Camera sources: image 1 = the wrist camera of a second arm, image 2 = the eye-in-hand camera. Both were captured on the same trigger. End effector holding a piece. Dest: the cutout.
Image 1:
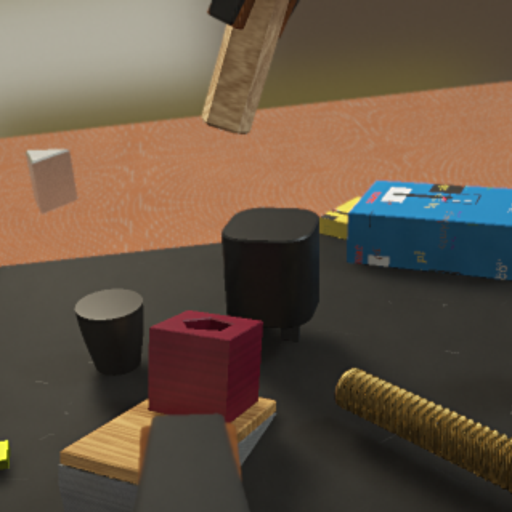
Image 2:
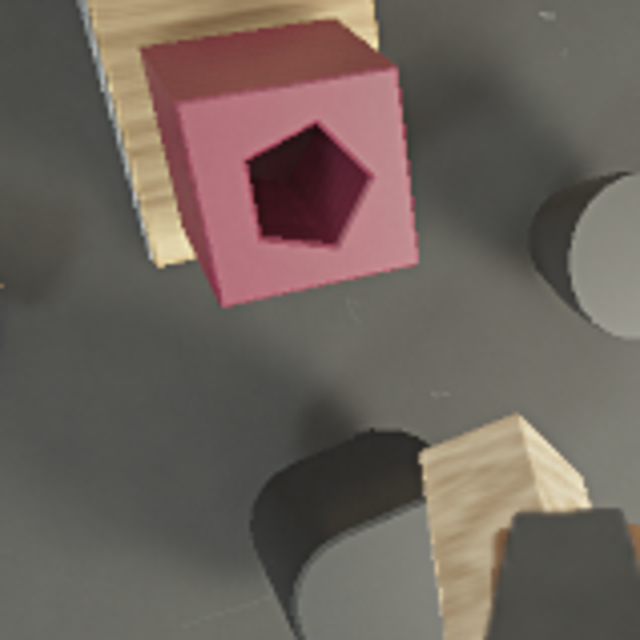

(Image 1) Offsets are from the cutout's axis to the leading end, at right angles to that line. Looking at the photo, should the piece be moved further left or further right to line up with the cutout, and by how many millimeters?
Further left, 3.2 mm

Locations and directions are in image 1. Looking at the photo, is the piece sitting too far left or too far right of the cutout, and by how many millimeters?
Too far right, 3.2 mm

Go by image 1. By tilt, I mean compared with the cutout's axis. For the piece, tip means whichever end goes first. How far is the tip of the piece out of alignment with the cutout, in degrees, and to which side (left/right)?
14 degrees, left

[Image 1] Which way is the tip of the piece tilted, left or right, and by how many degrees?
Left, 14 degrees

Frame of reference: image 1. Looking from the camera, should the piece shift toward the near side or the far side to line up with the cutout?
Near side

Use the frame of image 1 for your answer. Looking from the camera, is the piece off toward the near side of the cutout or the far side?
Far side

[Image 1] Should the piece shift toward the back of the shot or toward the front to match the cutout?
Toward the front

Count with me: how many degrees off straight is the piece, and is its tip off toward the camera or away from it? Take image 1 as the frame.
5 degrees, away from the camera.

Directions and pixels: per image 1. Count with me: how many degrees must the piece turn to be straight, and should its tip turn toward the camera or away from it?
5 degrees, toward the camera.
